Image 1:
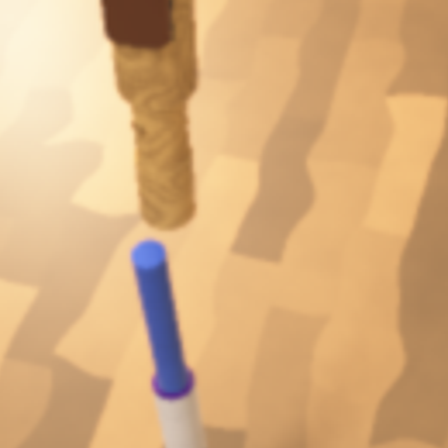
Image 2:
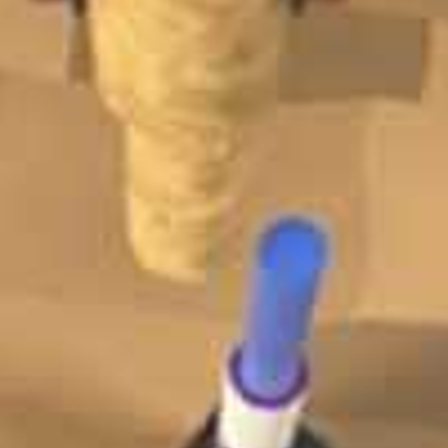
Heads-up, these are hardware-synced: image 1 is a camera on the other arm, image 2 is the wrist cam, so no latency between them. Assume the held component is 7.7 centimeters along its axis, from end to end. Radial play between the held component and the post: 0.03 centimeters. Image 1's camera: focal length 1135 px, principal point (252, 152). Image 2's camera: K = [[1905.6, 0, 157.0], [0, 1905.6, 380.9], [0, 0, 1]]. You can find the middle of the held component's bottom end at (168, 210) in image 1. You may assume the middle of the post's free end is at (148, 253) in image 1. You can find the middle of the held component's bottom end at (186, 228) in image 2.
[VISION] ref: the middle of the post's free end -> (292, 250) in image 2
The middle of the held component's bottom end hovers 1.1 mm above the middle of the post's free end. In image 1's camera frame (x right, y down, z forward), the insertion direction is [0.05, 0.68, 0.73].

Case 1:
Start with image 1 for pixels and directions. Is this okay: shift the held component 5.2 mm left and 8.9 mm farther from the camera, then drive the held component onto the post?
No. That move goes the wrong way. Swing the held component's tail end 2.9 degrees left, pivoting on its bottom. Move the held component 5.2 mm left and 8.9 mm closer to the camera. Then push it straight on.

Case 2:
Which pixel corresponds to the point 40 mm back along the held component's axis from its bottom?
(155, 58)

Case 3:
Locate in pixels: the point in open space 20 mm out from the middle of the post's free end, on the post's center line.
(135, 184)

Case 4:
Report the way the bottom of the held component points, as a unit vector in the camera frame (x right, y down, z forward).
[0.00, 0.68, 0.73]

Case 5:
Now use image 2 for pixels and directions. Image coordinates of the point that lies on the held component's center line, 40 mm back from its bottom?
(187, 30)

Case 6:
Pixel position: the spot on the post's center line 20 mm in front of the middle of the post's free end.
(307, 176)

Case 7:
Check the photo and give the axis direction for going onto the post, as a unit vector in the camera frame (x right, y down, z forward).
[0.00, 0.25, 0.97]

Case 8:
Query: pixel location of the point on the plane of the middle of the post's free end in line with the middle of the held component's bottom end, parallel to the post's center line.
(186, 232)

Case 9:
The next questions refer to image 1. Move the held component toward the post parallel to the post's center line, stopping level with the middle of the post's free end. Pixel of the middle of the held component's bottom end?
(168, 213)
